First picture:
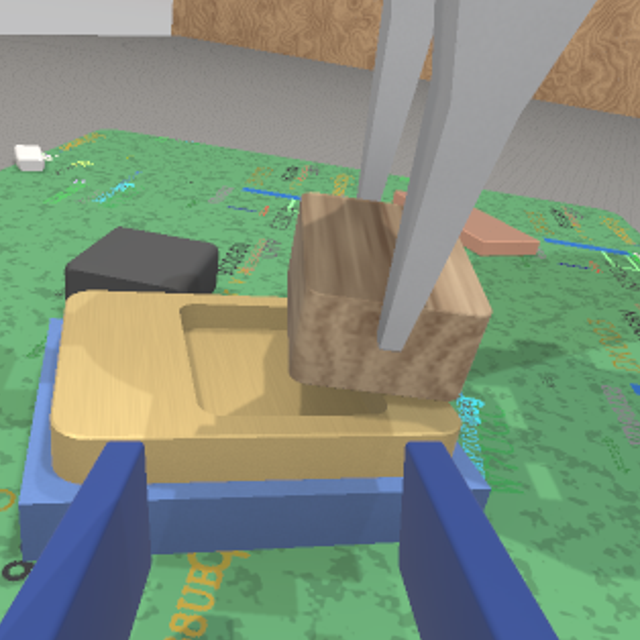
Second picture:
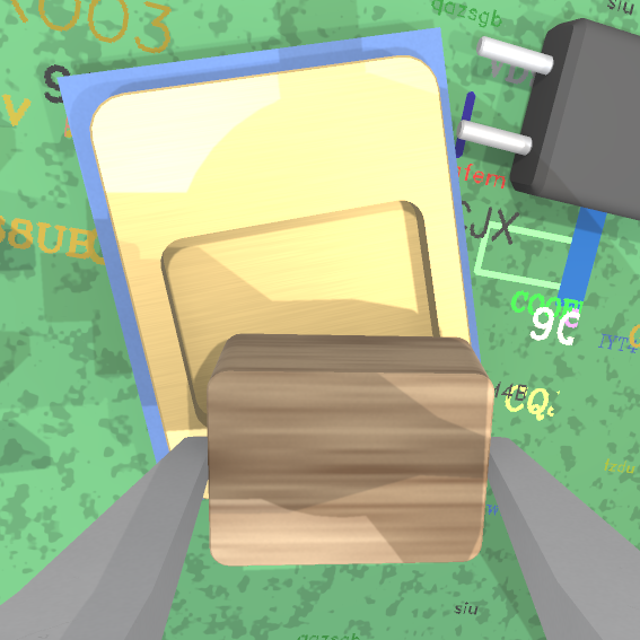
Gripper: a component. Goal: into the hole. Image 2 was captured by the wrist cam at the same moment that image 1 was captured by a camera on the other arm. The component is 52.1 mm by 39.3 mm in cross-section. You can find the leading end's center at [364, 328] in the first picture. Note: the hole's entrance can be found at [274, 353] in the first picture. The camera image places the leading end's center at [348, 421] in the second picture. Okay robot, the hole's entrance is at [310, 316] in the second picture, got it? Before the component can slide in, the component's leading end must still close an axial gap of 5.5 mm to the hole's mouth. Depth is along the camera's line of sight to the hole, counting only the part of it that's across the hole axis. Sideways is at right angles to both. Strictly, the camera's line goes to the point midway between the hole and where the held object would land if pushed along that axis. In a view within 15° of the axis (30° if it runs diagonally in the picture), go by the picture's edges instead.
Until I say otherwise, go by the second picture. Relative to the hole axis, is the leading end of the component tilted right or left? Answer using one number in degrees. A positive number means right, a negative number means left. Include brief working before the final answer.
Leading end at [348, 421]
20 mm back along its center line: [350, 465]
If it were straight, that would be at [365, 462]
The difference has a component of 14.3 px left
At about 5.32 px/mm, that's 14.3 / 5.32 = 2.7 mm
Its tail end leans asin(2.7 / 20) = 8° that way, so its leading end points right
Answer: 8

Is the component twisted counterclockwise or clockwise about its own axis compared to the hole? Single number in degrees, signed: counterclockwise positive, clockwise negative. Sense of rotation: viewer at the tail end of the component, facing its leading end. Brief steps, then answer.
Across its leading end, its midline runs from [224, 421] to [467, 422]
Matched to the hole, that would run from [227, 442] to [466, 401]
So it's rolled about 11° clockwise
Answer: -11

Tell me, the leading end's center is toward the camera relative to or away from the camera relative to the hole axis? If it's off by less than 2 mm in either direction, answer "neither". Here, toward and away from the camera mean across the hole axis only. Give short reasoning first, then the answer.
The second picture: leading end at [348, 421], hole at [310, 316]
The first picture: leading end at [364, 328], hole at [274, 353]
Let g be the gap along the axis, d the offset away from the second picture's camera, and s the offset to the right in the second picture
s ≈ -1.4 mm
In the second picture it looks 24.1 mm out along the axis: 0.28 g + 0.96 d + 0.02 s = 24.1
In the first picture it looks 9.2 mm out along the axis: 0.89 g + 0.21 d + 0.41 s = 9.2
Solving: g = 5.4 mm, d = 23.6 mm
Answer: away
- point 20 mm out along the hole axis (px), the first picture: [285, 275]
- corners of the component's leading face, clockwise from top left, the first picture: [286, 268], [424, 286], [462, 404], [288, 383]
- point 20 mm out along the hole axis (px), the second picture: [322, 343]
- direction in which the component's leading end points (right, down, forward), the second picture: [-0.10, -0.26, 0.96]
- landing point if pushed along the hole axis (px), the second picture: [344, 412]
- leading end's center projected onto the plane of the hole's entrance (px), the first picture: [360, 348]
